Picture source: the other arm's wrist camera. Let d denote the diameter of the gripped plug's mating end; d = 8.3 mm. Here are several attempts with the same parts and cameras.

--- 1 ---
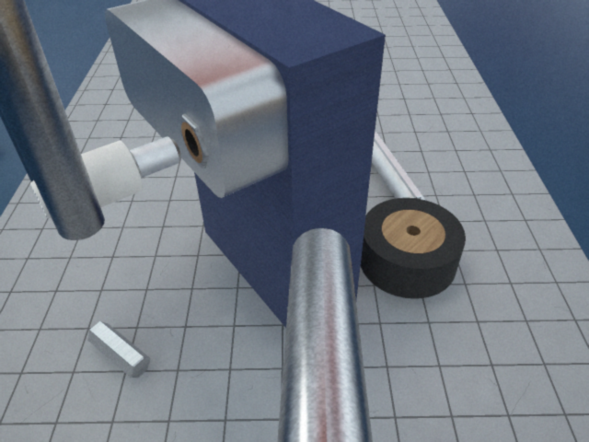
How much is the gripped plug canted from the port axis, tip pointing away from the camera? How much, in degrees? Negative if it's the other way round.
0

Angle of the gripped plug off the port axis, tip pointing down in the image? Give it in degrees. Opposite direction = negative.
0

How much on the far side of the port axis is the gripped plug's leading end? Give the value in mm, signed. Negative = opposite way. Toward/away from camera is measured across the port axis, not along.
0.0

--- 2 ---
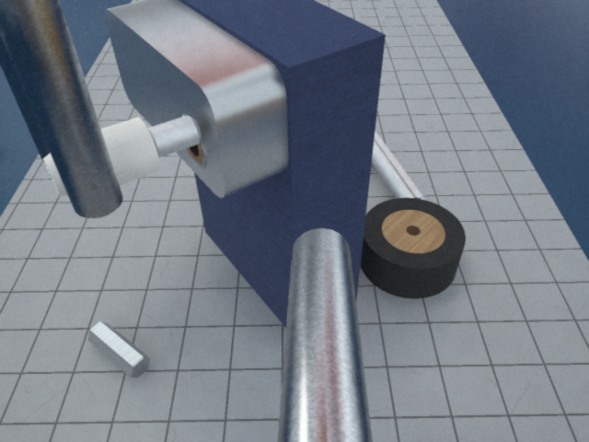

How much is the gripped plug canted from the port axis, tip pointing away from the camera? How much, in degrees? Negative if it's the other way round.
-2

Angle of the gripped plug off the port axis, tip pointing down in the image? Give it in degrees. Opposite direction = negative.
2

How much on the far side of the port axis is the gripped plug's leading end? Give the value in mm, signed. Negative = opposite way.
-9.6

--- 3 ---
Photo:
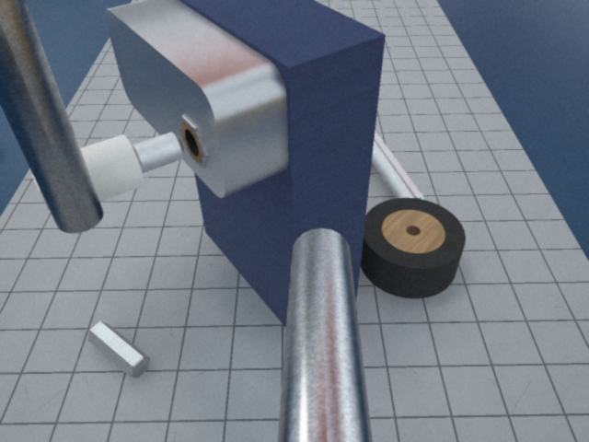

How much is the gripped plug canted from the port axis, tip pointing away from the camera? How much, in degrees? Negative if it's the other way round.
-3

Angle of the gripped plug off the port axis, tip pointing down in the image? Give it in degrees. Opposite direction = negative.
2

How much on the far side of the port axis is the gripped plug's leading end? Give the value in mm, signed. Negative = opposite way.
-1.7
